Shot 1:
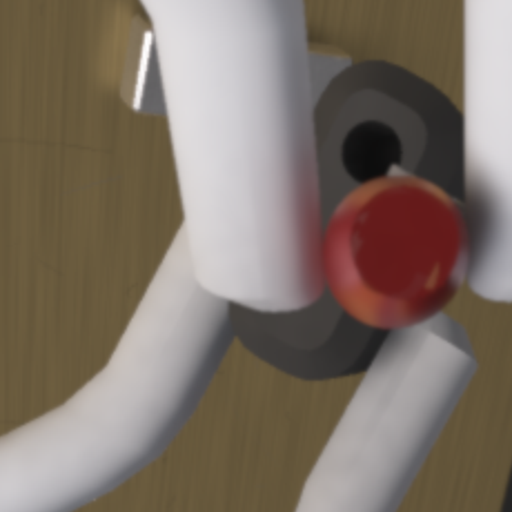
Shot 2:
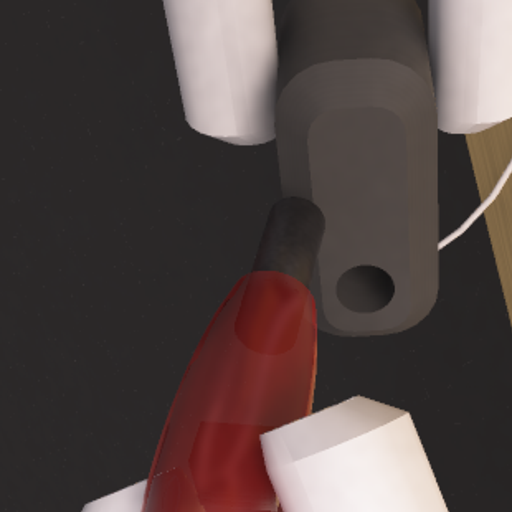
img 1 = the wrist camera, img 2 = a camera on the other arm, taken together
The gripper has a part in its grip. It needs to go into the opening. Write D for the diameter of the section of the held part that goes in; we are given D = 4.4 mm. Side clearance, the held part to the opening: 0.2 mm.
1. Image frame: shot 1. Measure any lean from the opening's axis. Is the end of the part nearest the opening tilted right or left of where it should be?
left
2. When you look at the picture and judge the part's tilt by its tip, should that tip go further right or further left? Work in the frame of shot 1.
The tip should go further right.
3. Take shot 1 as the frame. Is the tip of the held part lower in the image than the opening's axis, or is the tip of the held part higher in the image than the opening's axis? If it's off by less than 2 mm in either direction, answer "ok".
Lower
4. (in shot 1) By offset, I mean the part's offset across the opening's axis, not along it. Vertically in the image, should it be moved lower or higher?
Higher
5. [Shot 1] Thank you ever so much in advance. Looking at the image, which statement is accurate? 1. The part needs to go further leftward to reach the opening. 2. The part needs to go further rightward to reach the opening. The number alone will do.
1
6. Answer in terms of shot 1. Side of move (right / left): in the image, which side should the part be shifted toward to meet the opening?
Left
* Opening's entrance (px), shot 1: (371, 153)
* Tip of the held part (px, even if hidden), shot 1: (380, 270)
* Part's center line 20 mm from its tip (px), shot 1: (391, 258)
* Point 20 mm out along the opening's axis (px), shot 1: (317, 118)
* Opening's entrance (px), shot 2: (365, 289)
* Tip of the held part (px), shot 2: (297, 219)
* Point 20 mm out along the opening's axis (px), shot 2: (373, 464)
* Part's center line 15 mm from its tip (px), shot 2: (257, 359)
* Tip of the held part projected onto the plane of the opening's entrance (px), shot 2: (298, 214)
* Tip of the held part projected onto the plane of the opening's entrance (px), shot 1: (381, 271)
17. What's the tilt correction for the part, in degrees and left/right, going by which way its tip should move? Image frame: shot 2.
10° left
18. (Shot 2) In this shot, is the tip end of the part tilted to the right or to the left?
It's tilted to the right.
